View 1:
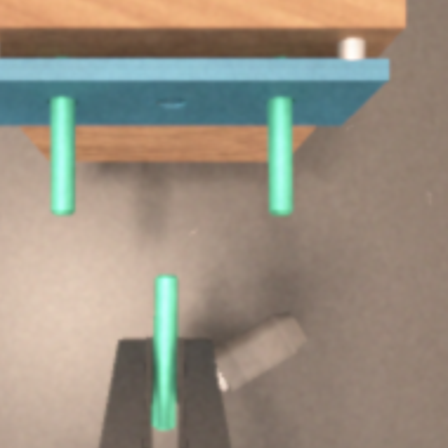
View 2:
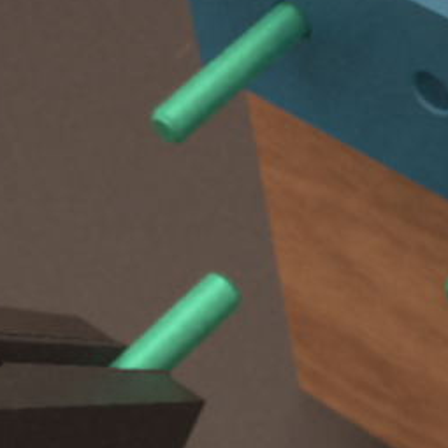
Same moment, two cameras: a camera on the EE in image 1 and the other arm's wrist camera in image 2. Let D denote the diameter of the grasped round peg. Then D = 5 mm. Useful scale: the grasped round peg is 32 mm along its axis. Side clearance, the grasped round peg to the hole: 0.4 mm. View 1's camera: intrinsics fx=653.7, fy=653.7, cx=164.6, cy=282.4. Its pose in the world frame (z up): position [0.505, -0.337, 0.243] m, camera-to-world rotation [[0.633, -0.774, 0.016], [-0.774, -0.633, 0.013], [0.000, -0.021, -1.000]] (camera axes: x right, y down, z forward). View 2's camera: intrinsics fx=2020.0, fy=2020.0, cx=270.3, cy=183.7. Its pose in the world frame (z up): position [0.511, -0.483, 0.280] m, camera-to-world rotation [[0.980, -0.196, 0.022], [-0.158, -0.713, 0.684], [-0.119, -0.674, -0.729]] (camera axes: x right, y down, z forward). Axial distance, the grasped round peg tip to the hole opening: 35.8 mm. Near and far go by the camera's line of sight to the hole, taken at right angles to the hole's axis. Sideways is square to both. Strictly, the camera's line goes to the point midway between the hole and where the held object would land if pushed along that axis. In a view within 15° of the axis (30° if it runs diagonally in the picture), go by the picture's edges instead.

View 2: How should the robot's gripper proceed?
Move the grasped round peg 2.4 mm towards the camera. Then guide it straight in.
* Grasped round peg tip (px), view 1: [166, 274]
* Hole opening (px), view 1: [171, 102]
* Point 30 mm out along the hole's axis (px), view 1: [171, 246]
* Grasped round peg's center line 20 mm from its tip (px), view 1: [164, 369]
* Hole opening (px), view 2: [431, 93]
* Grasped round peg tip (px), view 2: [228, 286]
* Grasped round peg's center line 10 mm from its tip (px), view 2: [167, 343]
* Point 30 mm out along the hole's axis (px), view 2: [266, 247]
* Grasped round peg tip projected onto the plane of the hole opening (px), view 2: [425, 101]
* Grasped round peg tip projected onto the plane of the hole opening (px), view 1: [166, 105]

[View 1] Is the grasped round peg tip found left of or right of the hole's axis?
Left
